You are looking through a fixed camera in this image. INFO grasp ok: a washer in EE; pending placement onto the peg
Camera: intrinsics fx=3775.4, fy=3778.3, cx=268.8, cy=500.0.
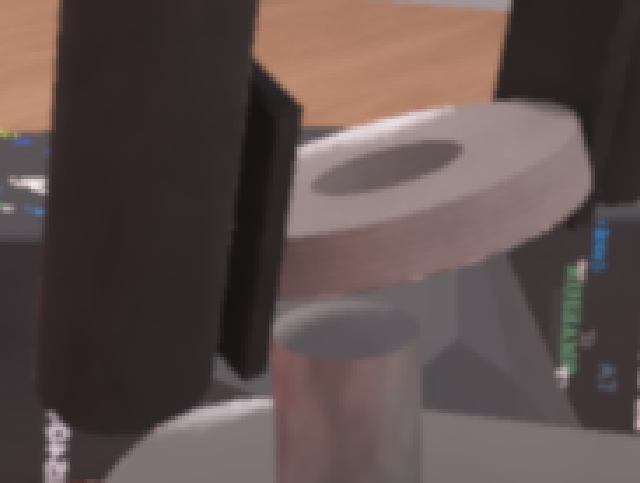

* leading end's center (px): (403, 230)
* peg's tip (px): (345, 330)
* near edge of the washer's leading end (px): (400, 286)
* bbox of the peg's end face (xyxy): [271, 301, 419, 360]
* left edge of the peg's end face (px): (271, 331)
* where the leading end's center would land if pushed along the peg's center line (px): (404, 323)

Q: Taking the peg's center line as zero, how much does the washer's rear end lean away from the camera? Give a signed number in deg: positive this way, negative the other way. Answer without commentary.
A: 7

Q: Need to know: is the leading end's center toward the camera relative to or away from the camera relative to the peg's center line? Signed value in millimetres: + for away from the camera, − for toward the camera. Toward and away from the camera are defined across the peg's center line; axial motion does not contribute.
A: 1

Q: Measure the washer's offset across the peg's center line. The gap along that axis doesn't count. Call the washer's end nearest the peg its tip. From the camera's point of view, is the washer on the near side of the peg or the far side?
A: The far side.

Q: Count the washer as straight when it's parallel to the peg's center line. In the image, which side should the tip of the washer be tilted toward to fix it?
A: Left

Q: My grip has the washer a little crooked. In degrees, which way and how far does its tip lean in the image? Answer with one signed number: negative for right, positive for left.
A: -14°
